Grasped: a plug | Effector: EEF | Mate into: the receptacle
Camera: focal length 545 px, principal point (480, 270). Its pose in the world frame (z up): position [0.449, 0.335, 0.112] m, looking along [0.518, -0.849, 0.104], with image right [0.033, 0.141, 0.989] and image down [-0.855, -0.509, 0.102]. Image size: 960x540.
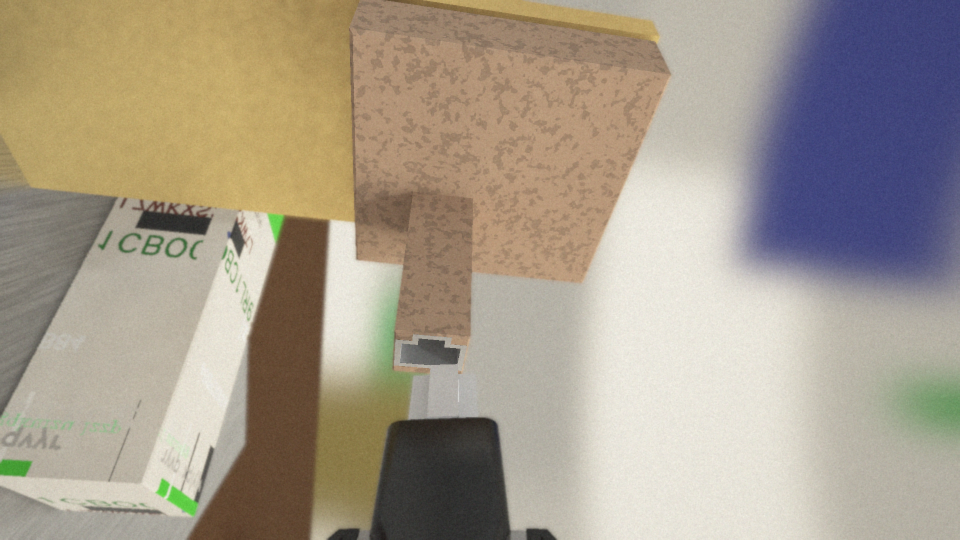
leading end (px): (445, 388)
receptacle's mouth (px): (429, 355)
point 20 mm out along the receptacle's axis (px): (422, 449)
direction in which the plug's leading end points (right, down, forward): [-0.04, -0.41, 0.91]
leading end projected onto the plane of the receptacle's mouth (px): (447, 348)
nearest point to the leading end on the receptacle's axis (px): (426, 395)
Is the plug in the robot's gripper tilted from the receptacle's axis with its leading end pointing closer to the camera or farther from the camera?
farther
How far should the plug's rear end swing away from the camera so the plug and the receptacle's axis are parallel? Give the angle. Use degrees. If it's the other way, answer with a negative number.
22.8
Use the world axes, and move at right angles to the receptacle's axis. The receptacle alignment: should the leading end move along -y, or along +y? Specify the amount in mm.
-y, 3 mm
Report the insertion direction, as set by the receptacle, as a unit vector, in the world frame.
[0.98, -0.21, 0.00]
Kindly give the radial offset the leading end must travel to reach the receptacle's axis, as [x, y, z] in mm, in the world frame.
[-0.7, -3.1, -3.3]
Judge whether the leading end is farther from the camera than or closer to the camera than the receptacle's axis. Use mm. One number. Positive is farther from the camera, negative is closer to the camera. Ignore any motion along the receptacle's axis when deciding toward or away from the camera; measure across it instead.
-3
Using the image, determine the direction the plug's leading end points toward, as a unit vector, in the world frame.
[0.82, -0.57, 0.01]
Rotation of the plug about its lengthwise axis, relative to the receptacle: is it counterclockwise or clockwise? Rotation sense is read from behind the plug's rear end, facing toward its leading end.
counterclockwise
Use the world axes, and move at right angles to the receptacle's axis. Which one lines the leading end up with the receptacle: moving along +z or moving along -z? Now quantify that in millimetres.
-z, 3 mm
